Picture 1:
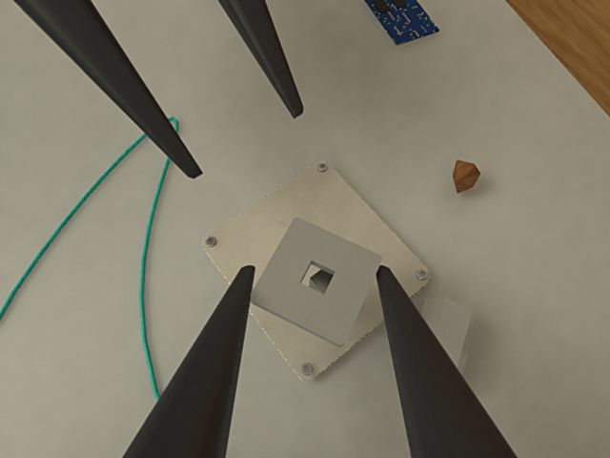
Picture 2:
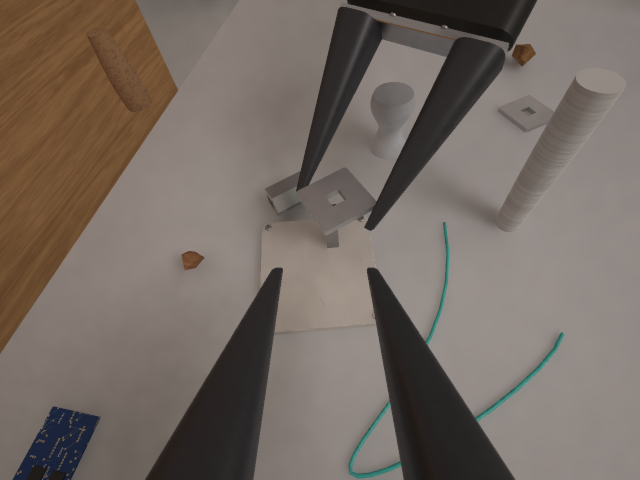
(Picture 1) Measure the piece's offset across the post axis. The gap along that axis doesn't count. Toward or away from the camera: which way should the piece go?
Away from the camera
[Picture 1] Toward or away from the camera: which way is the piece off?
Toward the camera
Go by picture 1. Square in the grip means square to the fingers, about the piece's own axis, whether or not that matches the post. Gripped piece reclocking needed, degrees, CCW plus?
+26.0°
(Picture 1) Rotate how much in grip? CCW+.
+26.0°
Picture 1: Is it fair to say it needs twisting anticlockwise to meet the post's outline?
No
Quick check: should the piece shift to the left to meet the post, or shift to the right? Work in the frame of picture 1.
It should shift to the right.
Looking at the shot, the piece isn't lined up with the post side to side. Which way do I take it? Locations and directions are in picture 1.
Right
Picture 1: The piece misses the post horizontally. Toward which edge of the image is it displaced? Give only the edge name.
left
